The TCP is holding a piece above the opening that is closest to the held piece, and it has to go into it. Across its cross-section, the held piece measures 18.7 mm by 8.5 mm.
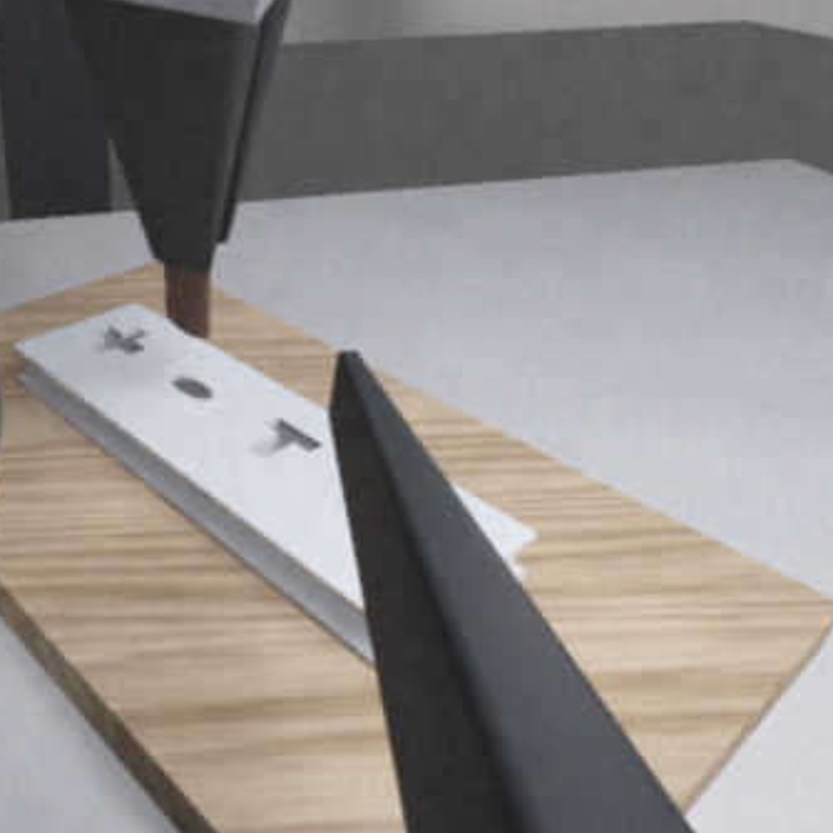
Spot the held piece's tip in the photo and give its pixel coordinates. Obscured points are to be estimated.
[187, 323]

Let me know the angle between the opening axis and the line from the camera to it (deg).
58.3 degrees

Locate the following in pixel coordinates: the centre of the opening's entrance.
[190, 386]

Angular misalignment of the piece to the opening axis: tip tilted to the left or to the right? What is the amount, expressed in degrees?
right, 1.1 degrees

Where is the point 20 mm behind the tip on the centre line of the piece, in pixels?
[187, 280]

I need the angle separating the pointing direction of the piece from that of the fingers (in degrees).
0.0 degrees

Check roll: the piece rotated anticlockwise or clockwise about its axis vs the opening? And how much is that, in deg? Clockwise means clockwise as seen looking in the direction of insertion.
anticlockwise, 3.4 degrees

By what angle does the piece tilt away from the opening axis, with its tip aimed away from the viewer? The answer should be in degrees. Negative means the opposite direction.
21.0

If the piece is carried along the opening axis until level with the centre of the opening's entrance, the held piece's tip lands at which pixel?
[187, 388]

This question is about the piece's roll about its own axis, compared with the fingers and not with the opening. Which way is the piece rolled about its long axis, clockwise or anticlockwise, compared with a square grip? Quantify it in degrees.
clockwise, 24.0 degrees

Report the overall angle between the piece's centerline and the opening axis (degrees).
21.0 degrees
